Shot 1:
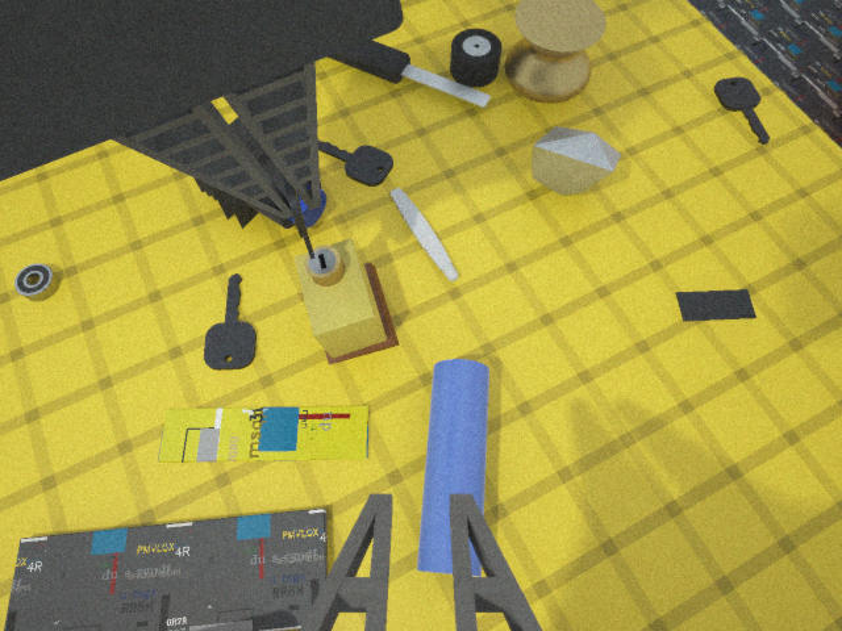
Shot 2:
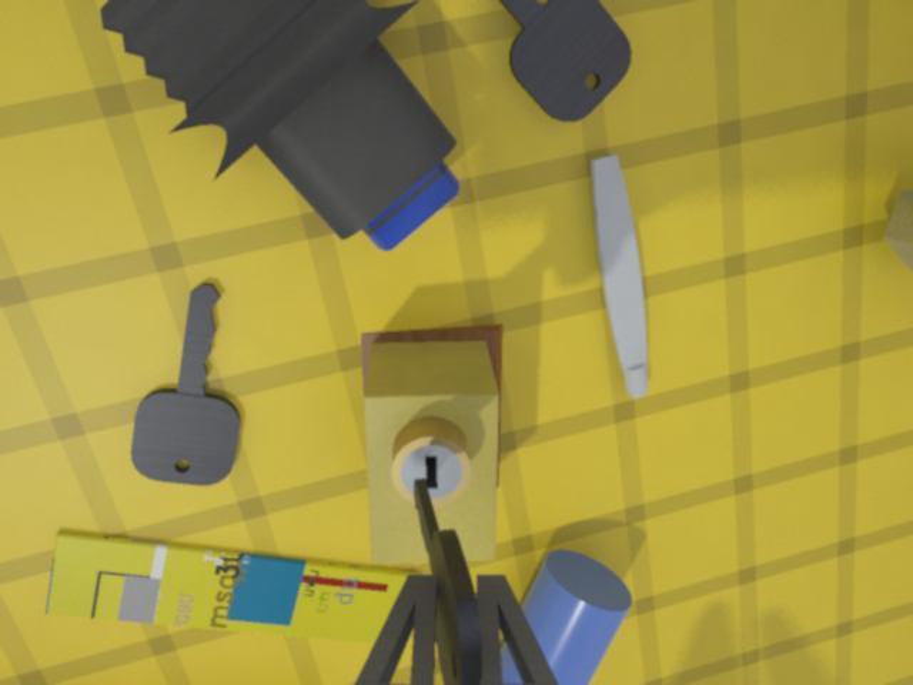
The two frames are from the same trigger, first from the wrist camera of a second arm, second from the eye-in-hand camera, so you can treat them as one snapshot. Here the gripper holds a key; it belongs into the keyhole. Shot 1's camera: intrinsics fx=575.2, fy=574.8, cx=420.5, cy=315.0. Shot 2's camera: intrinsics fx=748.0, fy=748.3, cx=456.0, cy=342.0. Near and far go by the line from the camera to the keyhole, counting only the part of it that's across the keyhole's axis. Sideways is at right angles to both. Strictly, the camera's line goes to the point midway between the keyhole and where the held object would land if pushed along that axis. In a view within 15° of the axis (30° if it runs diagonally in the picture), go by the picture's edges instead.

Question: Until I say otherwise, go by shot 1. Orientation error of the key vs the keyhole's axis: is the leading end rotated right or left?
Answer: Left

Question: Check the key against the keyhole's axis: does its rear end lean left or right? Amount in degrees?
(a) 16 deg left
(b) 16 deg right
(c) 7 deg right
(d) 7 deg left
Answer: c

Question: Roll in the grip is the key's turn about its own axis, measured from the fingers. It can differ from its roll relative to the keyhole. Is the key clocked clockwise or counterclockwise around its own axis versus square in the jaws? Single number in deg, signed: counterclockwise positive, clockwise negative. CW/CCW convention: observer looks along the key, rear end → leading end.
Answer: 0

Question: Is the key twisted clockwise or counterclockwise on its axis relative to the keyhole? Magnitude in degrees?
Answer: 0 deg

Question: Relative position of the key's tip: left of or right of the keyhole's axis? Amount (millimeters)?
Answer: 3 mm left
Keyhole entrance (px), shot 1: (322, 261)
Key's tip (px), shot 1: (312, 256)
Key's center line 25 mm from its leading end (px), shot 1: (302, 227)
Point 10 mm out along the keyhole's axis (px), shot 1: (316, 251)
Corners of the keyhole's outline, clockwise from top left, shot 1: (317, 255), (323, 253), (326, 267), (321, 269)
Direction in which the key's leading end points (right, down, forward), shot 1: [0.00, 0.43, 0.91]
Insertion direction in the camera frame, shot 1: [0.12, 0.38, 0.92]
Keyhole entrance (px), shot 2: (431, 472)
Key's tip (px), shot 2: (418, 487)
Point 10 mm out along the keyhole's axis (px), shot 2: (432, 496)
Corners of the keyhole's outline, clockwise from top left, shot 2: (425, 456), (437, 455), (437, 488), (425, 488)
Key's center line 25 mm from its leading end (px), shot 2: (436, 555)
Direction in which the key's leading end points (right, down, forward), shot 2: [-0.18, -0.33, 0.93]
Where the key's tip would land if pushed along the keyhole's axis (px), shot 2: (418, 471)
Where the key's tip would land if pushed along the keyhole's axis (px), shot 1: (316, 262)
